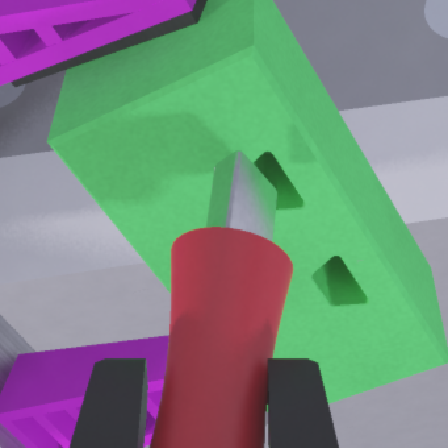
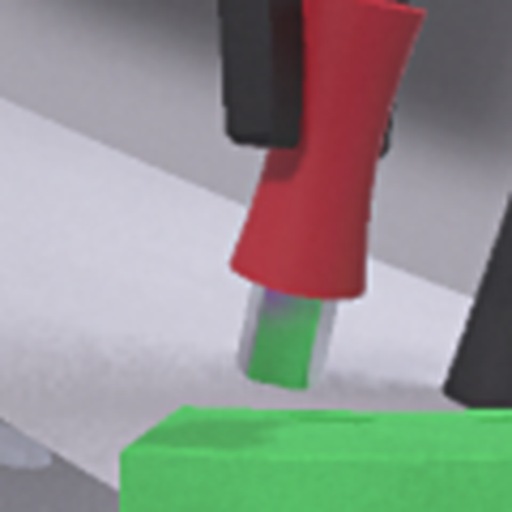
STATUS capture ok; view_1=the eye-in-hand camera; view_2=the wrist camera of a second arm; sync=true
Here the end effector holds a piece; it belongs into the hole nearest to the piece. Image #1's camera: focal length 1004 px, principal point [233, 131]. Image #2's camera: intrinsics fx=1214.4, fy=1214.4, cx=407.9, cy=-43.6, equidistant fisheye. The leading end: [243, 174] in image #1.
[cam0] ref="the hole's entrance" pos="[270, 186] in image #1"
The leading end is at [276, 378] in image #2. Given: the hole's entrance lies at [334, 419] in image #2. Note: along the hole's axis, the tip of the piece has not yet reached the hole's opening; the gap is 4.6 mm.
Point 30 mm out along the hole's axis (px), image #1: [275, 366]
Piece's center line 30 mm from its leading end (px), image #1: [213, 410]
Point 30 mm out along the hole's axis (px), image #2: [335, 154]
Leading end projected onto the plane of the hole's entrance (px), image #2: [276, 418]
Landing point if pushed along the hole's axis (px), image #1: [243, 152]
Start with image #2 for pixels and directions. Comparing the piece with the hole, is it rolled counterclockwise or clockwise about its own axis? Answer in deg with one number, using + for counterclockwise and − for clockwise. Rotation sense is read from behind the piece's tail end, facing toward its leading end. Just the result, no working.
0
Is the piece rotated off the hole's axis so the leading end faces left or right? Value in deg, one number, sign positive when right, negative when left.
-11
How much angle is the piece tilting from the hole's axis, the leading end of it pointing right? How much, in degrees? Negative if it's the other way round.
-11
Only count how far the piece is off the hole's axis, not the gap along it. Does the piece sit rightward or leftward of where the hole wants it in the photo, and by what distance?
Leftward, 6.5 mm
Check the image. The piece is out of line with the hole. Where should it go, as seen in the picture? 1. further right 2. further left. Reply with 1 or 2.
1
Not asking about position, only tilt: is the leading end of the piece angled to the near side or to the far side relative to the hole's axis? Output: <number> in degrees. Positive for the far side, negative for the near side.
14
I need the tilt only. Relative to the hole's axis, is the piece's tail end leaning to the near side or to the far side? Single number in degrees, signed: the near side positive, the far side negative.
14
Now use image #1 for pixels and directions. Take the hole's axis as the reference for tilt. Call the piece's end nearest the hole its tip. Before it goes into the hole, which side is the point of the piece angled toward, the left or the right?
It's angled toward the right.
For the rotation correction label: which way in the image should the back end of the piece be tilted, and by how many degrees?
Right, 6°
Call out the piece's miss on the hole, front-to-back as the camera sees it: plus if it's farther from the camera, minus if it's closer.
-5.6 mm
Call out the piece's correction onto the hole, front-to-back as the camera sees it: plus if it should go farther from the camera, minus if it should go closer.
+5.6 mm
